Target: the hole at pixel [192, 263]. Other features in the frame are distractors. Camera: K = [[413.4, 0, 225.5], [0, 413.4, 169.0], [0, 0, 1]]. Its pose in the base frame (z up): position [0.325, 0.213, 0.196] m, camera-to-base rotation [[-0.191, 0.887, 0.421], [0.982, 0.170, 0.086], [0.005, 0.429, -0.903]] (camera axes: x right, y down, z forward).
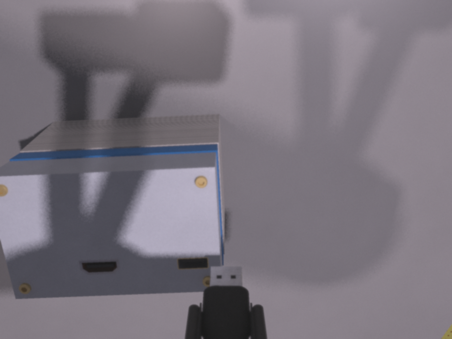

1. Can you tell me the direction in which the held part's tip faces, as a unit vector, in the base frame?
[-0.11, -0.01, -0.99]
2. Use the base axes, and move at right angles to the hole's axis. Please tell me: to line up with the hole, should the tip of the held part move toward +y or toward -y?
-y
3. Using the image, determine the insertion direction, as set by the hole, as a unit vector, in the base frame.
[0.10, 0.02, -0.99]
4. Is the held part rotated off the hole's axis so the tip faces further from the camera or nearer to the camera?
nearer
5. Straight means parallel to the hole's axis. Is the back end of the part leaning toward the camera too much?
No
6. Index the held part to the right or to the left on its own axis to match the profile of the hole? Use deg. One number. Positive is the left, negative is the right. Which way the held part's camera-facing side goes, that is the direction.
3
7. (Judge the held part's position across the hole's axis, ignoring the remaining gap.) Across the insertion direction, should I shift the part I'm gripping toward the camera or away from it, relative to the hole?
I should shift it away from the camera.
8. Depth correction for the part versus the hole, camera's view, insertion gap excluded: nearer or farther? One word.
farther
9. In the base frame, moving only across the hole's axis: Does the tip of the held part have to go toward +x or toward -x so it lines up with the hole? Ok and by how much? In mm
5 mm +x
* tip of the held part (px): (226, 270)
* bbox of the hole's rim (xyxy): [177, 257, 208, 268]
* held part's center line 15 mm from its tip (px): (226, 300)
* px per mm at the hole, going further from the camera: 2.1
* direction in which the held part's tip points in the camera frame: [0.00, -0.52, 0.85]
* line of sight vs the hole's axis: 32°
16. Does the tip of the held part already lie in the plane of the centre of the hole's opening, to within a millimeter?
no
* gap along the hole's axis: 9 mm
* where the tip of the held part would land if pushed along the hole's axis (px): (226, 257)
